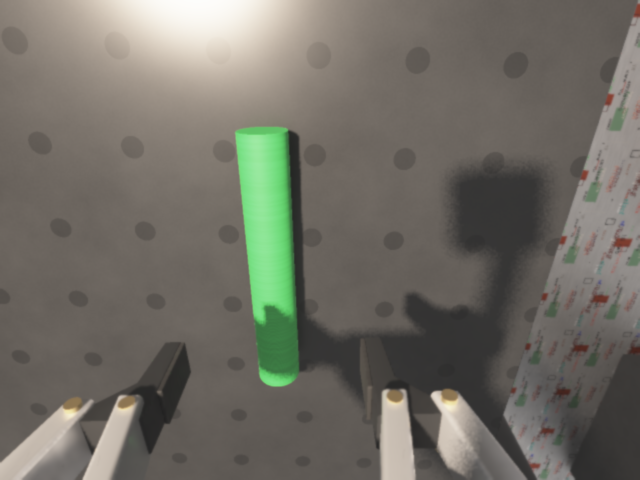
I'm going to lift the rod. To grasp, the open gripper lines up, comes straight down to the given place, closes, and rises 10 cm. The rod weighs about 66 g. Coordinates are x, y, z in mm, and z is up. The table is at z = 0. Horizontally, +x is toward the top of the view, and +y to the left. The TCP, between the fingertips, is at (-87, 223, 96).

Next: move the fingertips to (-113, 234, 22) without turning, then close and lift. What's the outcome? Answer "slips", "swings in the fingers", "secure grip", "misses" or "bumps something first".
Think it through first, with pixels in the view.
Open fingertips: (215, 302) and (325, 300)
Their height above the table: 22 mm
Way in: clear.
The fingers overlap it by 3 mm from their tips.
They meet a corner or a slope.
That's too steep for friction to hold.
Answer: slips

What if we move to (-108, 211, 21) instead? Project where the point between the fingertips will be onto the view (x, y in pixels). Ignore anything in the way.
(311, 291)

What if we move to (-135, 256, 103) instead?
(192, 464)

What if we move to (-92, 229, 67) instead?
(266, 317)
